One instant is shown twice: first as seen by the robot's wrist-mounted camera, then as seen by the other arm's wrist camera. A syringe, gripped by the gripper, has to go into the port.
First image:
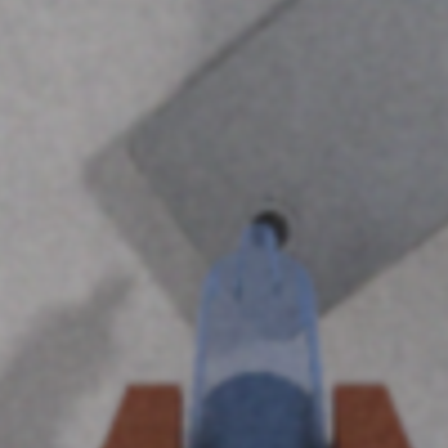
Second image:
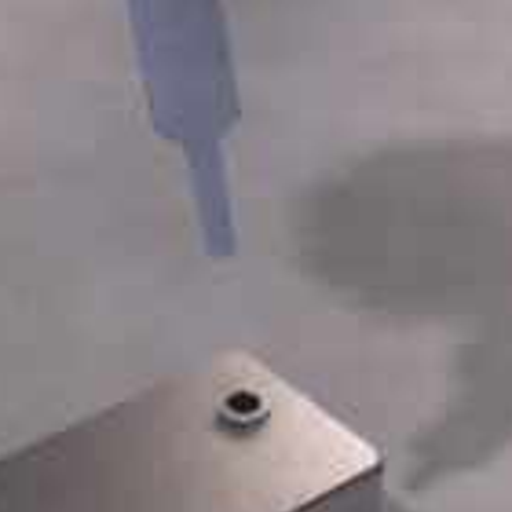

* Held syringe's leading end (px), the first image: (257, 239)
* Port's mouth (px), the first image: (269, 230)
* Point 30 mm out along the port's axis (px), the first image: (222, 243)
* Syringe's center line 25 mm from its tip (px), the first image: (257, 321)
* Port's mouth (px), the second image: (243, 402)
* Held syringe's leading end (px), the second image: (222, 253)
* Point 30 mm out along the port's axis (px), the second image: (248, 239)
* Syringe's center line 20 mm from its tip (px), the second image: (197, 119)
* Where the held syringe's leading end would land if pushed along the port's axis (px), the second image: (218, 404)
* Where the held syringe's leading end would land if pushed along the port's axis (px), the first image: (297, 228)
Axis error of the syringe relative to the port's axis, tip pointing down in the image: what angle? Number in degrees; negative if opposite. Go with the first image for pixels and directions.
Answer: -17
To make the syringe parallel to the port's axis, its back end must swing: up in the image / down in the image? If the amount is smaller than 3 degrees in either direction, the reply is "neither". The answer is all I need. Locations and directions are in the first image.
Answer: Up
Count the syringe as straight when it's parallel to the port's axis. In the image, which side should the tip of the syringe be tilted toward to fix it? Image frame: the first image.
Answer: Right
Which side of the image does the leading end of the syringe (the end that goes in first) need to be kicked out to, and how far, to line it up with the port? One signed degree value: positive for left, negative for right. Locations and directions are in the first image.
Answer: -11°
